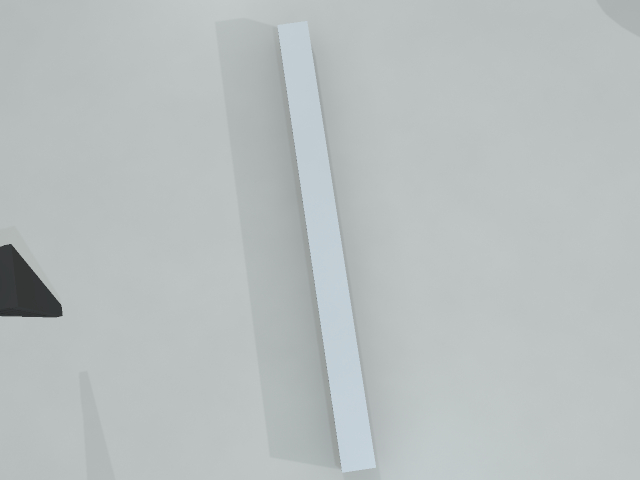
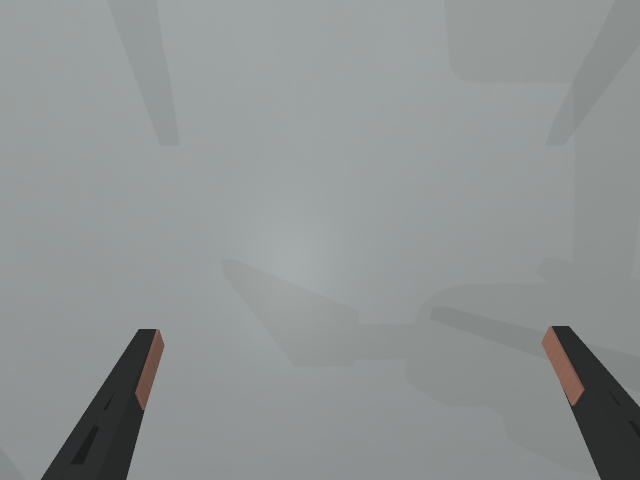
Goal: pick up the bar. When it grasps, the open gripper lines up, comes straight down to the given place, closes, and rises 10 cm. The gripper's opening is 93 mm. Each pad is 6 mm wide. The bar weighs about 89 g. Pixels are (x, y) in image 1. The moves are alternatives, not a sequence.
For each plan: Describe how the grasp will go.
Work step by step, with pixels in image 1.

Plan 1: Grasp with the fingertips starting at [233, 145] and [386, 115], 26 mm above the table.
Way in: clear.
Between the pads: nothing. They close 7 mm short of it.
Answer: The fingers miss it, and close on air.

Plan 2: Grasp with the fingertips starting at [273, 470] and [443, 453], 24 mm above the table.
Way in: clear.
Between the pads: nothing. They close 4 mm short of it.
Answer: The fingers miss it, and close on air.

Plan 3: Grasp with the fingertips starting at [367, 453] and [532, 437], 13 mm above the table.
Way in: a finger hits the bar at [367, 459].
Answer: A finger hits the bar on the way in.
